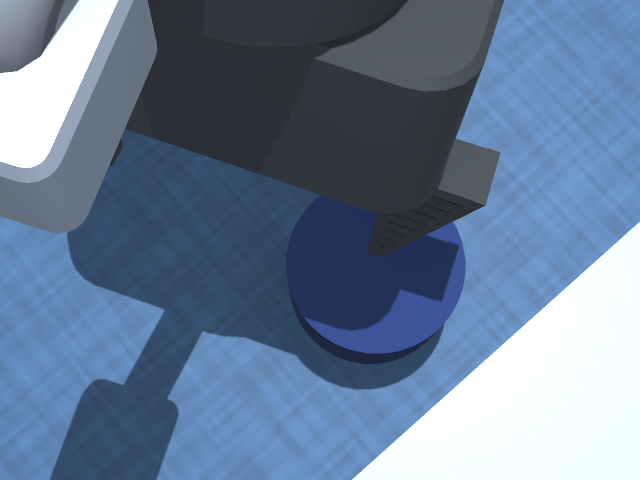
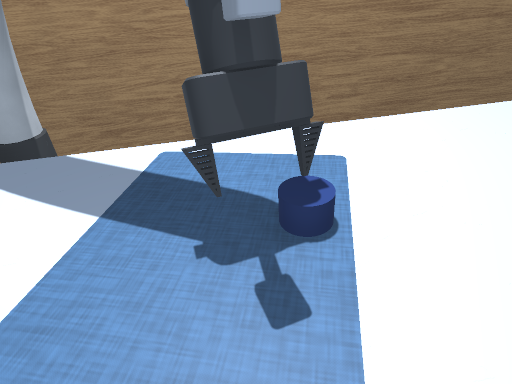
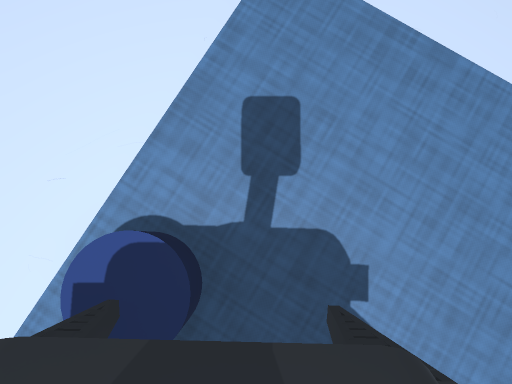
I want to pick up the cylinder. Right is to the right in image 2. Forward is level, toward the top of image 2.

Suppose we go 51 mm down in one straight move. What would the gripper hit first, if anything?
The cylinder
